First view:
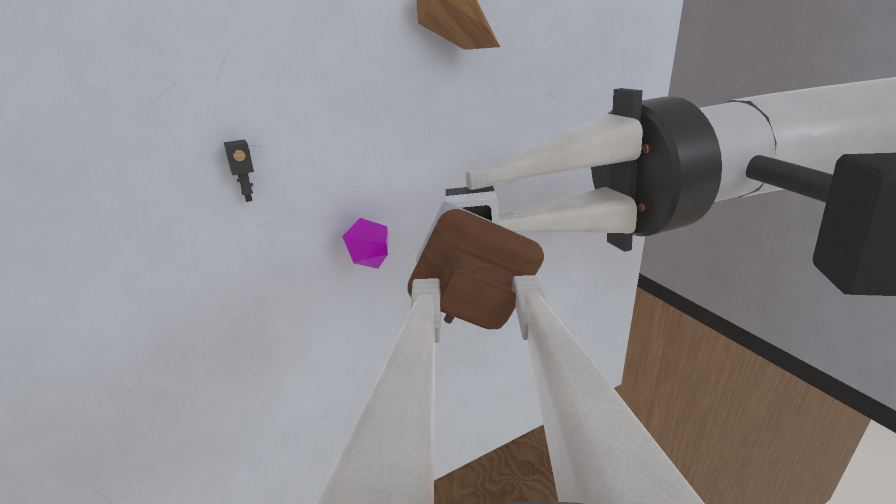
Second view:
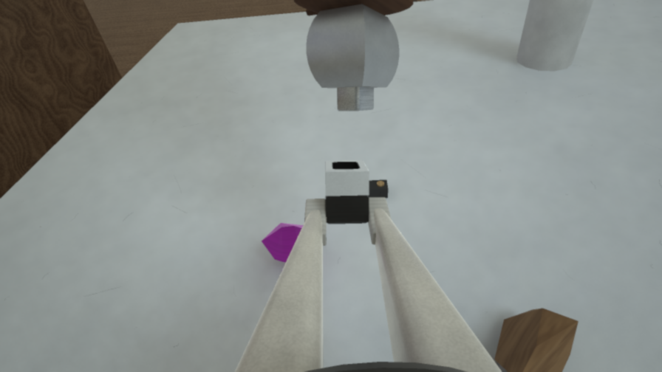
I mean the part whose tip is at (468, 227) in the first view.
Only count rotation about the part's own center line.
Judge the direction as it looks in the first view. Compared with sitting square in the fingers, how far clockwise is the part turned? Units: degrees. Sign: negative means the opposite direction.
27
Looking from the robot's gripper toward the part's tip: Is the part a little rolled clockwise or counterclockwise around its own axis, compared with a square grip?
Clockwise
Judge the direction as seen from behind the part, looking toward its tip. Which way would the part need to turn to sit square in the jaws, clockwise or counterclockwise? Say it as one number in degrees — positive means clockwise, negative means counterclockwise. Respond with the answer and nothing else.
-27
